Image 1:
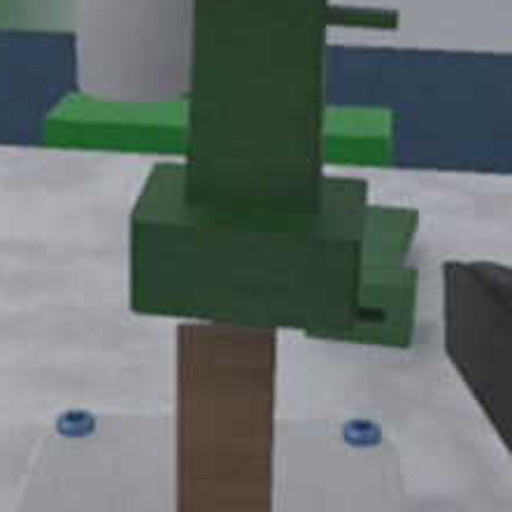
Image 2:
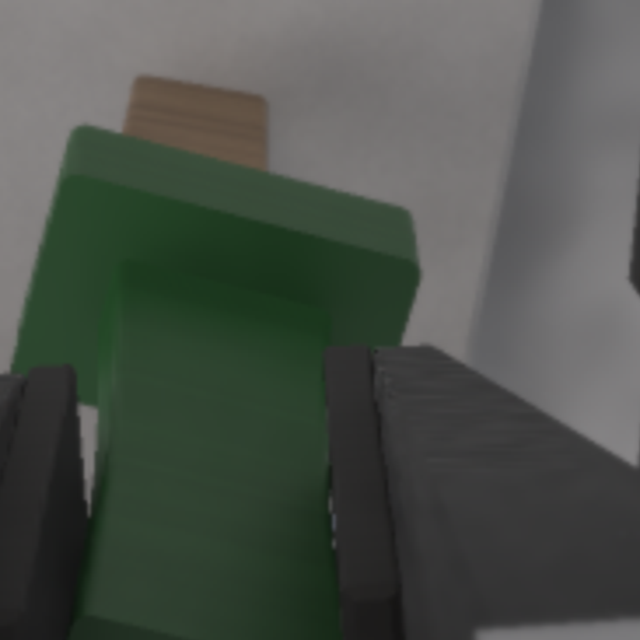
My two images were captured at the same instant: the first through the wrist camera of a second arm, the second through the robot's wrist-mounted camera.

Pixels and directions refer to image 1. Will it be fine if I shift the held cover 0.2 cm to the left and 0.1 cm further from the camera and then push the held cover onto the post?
No. Swing the held cover's tail end 6 degrees further from the camera, pivoting on its leading end. Turn it 5 degrees anticlockwise, as seen from its tail end. Then make that move, and push it straight on.
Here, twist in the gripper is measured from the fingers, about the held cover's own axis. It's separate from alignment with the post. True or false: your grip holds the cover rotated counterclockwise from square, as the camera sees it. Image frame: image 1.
False
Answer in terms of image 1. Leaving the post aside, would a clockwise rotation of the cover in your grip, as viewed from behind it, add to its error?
Yes
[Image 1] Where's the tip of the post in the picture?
(226,328)
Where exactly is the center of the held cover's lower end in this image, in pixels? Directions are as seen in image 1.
(248,290)
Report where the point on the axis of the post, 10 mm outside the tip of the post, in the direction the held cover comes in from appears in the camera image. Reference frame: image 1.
(228,236)
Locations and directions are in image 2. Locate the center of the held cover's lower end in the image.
(216,267)
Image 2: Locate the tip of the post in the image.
(186,223)
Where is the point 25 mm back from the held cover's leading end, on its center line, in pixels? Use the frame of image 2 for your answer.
(212,418)
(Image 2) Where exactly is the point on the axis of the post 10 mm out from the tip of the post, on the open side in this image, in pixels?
(183,259)
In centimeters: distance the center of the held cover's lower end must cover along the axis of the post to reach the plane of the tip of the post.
0.5 cm
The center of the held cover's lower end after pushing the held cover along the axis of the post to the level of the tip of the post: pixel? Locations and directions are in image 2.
(217,250)
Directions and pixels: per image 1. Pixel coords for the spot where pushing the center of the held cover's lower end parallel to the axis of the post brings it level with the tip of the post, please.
(248,334)
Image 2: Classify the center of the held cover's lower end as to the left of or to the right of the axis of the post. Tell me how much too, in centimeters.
right, 0.2 cm
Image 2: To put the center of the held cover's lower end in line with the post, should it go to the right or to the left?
left
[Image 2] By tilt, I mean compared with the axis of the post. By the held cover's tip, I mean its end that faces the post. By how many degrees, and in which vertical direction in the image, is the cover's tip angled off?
6° up
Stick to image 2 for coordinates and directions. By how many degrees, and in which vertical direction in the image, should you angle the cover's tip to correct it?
6° down
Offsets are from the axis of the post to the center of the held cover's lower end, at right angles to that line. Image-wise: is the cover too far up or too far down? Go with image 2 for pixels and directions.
Too far down
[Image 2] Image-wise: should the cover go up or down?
Up
